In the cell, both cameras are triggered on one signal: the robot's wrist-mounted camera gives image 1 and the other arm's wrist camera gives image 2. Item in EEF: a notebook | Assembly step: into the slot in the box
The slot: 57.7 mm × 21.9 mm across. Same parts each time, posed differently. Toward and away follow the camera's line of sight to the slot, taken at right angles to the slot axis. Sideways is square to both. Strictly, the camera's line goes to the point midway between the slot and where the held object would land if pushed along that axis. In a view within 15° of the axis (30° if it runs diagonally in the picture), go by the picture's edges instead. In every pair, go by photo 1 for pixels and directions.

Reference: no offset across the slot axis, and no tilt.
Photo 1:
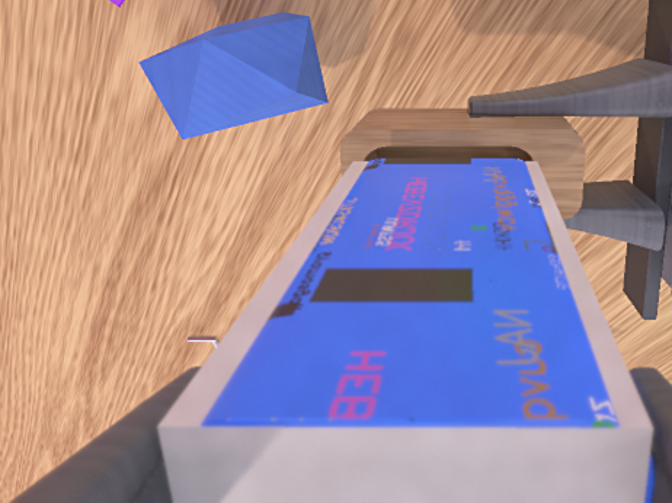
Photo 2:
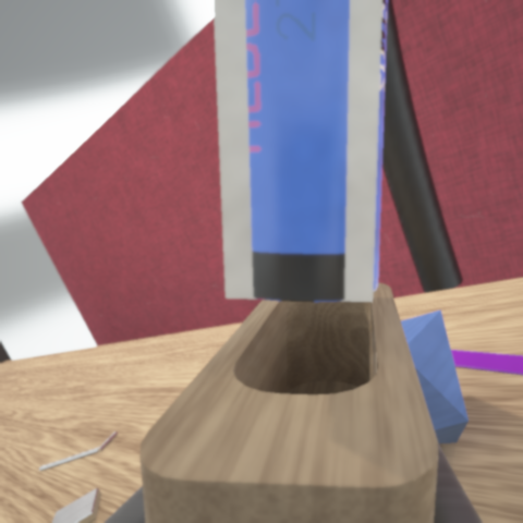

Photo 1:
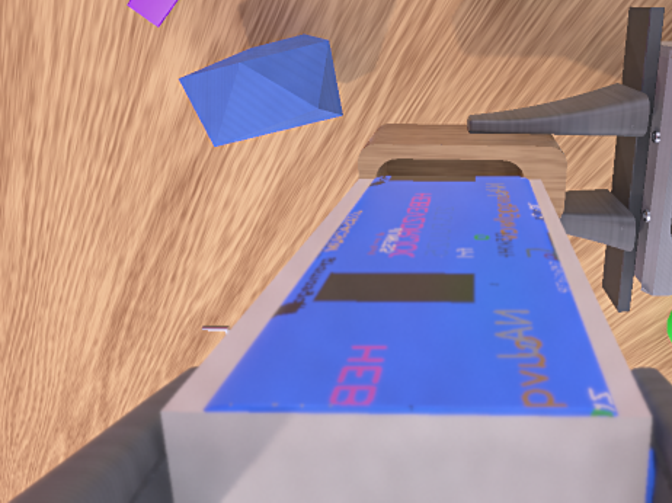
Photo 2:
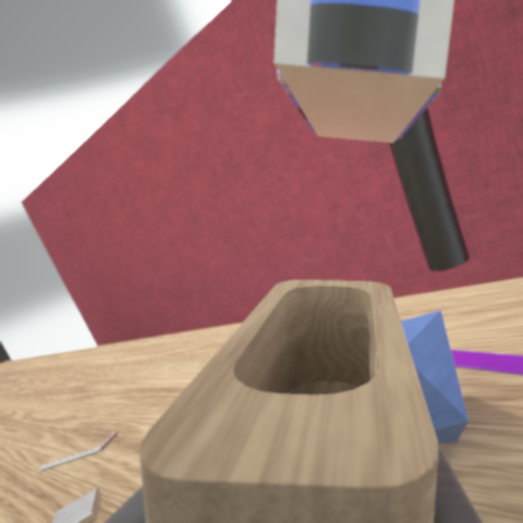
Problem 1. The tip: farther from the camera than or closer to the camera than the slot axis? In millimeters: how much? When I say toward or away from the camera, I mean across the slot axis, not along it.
closer, 6.8 mm

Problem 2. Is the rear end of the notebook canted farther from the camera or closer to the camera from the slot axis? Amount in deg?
closer, 4 degrees

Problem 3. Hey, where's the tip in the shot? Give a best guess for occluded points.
[451, 208]

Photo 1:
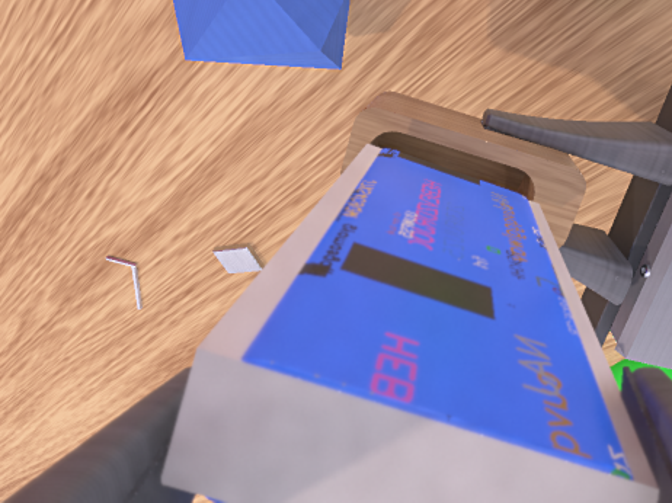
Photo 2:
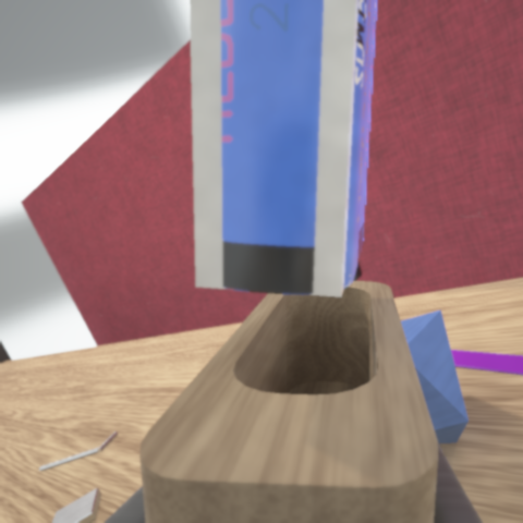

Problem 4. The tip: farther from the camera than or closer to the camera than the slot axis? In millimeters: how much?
farther, 2.8 mm

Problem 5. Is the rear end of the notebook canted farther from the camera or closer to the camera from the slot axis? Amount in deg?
closer, 2 degrees

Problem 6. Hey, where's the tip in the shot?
[445, 202]

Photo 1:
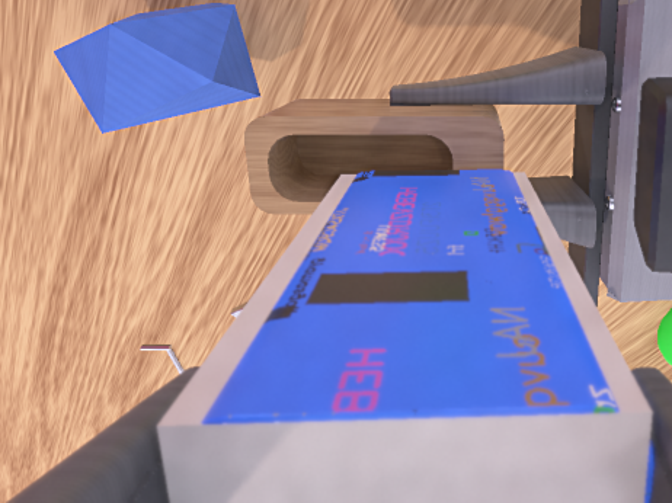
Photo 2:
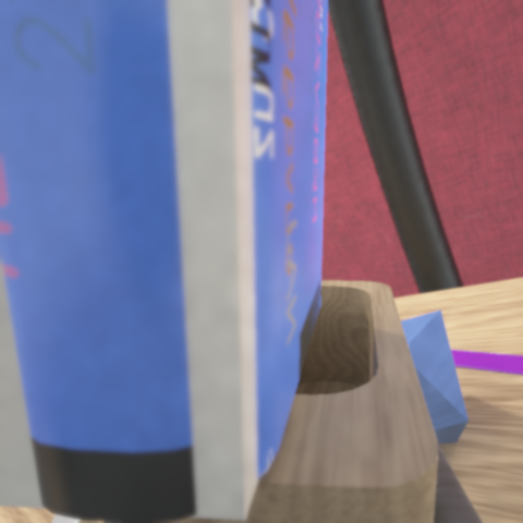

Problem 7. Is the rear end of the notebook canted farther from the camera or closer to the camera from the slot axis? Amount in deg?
closer, 2 degrees

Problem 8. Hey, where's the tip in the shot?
[435, 202]

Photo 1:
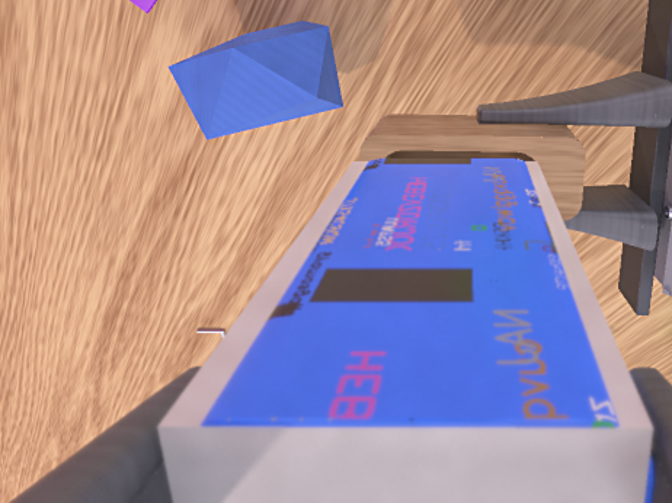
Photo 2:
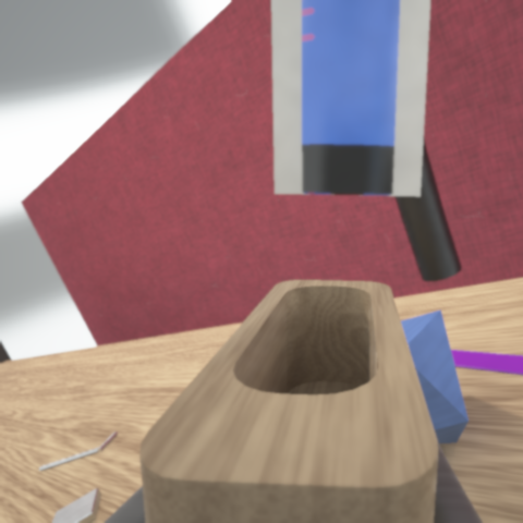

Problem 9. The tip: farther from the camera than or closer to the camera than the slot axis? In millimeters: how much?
closer, 5.2 mm

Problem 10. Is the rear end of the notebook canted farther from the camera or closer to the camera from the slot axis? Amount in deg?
0 degrees

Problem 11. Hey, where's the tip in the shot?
[447, 191]
